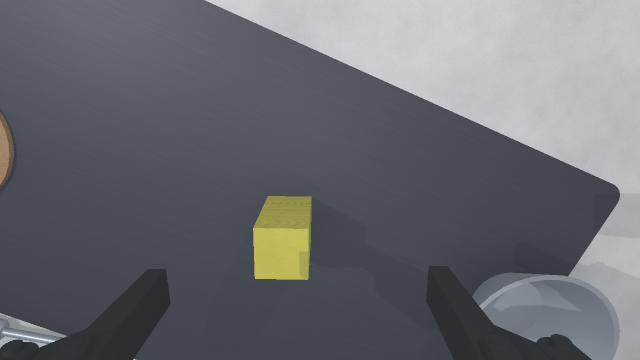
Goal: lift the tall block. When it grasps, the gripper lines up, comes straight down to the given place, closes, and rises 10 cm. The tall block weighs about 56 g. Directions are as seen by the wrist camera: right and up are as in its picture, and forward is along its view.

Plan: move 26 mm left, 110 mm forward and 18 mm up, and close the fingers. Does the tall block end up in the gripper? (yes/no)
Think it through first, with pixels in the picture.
Open fingertips: (197, 212) and (341, 210)
Their height above the table: 25 mm
Way in: clear.
The fingers overlap it by 35 mm from their tips.
Width at the pads: 32 mm
Once gripped, the pads press on it about 5° from head-on.
Weight: about 56 g
Center of mass: (286, 233), 14 mm horizontally from the middle of where it's gripped
The pads can hold that.
Answer: yes
